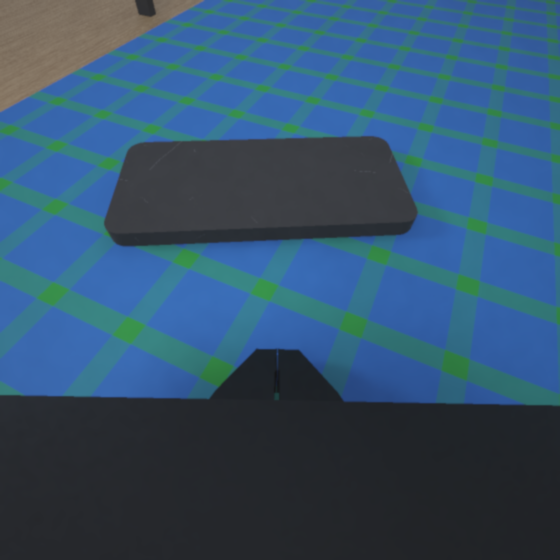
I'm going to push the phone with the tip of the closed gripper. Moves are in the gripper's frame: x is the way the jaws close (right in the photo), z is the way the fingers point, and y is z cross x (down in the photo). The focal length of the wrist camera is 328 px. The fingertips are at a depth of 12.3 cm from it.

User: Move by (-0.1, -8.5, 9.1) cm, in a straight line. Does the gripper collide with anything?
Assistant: Yes
